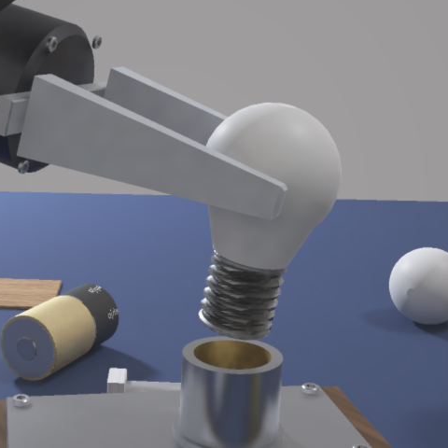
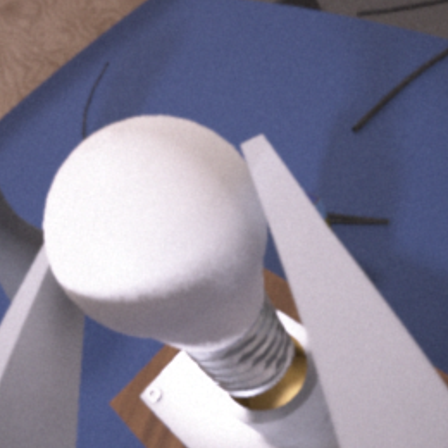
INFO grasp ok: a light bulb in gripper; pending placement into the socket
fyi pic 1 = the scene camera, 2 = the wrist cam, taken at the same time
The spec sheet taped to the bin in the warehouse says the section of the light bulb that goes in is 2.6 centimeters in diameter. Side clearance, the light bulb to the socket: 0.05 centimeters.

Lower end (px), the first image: [233, 324]
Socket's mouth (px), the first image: [232, 354]
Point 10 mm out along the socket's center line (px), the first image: [234, 326]
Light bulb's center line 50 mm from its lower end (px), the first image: [266, 186]
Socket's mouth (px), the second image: [263, 368]
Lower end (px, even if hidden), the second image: [251, 358]
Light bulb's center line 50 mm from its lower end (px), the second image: [166, 242]
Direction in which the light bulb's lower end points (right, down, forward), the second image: [0.47, 0.75, 0.47]
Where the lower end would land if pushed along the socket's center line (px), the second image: [262, 369]
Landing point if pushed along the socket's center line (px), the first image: [232, 353]
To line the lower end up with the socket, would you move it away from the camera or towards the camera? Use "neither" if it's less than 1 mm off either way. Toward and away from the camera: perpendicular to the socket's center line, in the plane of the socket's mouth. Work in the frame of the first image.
neither
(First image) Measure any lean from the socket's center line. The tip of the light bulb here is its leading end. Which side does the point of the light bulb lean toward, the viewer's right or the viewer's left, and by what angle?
The viewer's left, 9.6°
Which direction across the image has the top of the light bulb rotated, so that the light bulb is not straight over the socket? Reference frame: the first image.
Right
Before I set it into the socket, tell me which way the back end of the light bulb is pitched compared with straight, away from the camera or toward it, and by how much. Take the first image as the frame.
Toward the camera by 2.7°
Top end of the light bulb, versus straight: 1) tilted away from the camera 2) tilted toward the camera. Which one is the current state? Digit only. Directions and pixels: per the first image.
2
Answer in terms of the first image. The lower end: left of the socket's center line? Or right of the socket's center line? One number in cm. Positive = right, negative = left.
-0.02
